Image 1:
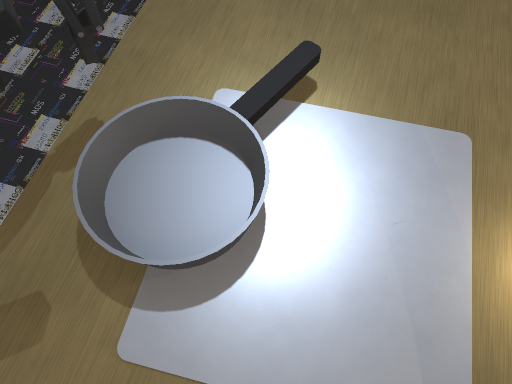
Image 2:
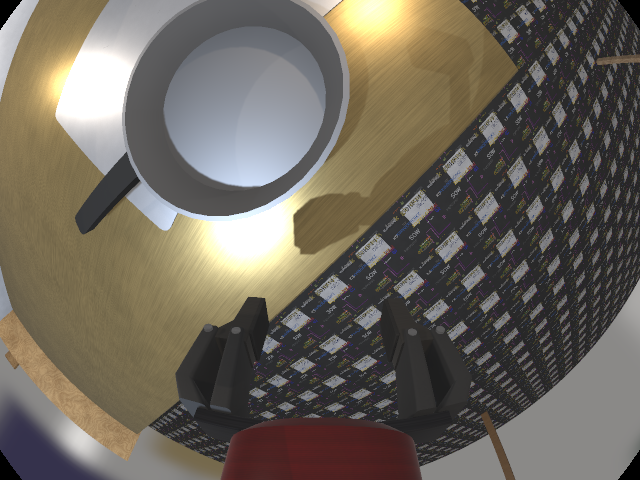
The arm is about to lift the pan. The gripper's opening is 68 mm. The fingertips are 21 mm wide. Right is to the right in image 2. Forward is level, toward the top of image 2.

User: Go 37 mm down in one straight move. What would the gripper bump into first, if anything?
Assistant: Nothing
